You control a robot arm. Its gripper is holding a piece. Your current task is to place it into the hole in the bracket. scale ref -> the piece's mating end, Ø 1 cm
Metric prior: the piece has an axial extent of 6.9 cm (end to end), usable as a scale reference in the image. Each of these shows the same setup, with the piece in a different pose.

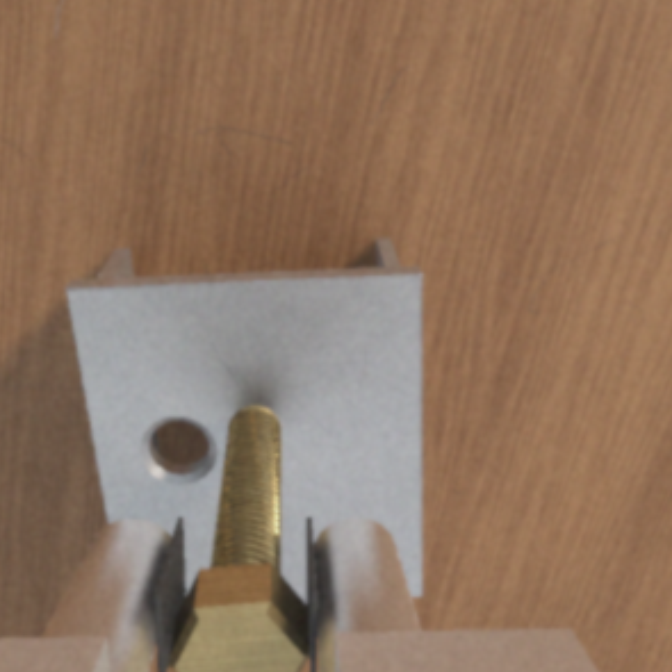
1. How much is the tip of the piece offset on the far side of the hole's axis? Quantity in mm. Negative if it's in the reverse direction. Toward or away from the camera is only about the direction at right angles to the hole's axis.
-9.3
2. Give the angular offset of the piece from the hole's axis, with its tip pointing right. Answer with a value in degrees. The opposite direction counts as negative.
0
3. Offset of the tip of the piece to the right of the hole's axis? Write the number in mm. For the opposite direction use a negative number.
13.2
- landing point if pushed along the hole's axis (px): (255, 417)

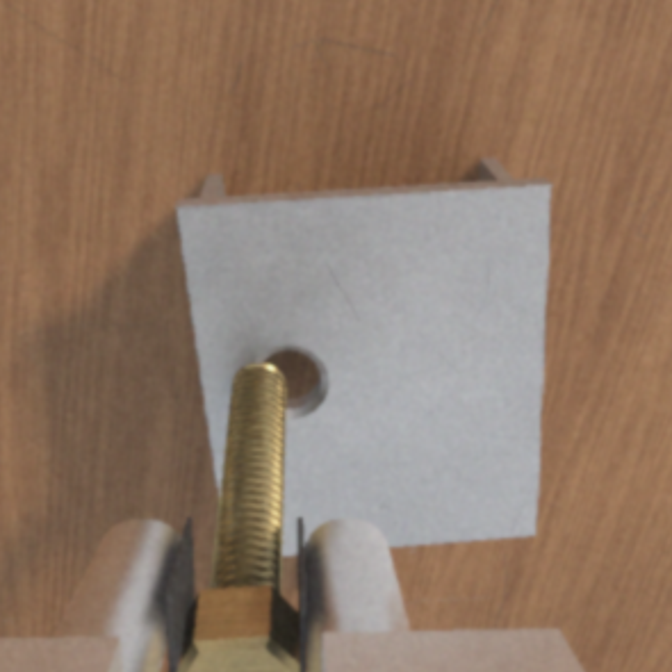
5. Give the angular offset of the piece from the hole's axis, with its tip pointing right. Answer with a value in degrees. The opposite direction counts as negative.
1
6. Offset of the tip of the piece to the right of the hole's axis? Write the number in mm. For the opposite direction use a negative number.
-5.3
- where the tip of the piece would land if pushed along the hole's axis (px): (259, 383)

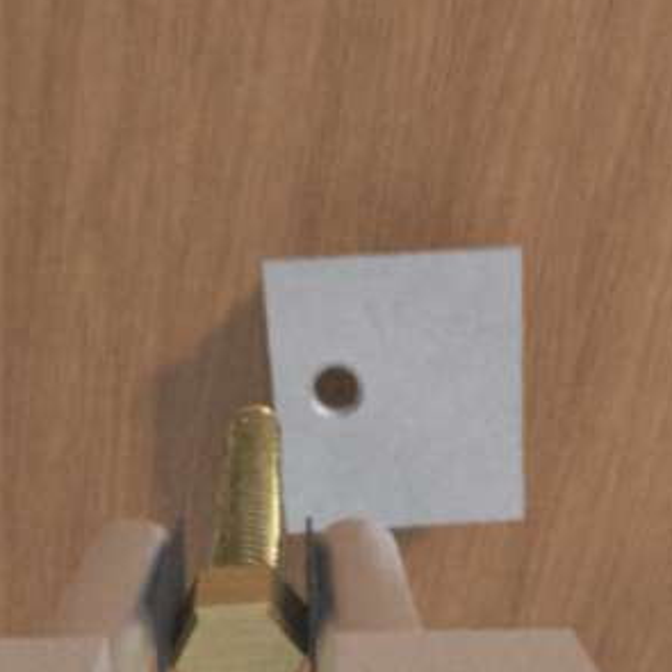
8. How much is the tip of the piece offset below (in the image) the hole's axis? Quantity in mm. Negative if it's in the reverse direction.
-6.7
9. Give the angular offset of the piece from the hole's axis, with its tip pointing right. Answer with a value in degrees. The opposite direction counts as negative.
-3
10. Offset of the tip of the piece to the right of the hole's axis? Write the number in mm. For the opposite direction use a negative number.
-13.3
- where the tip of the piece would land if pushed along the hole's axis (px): (280, 364)
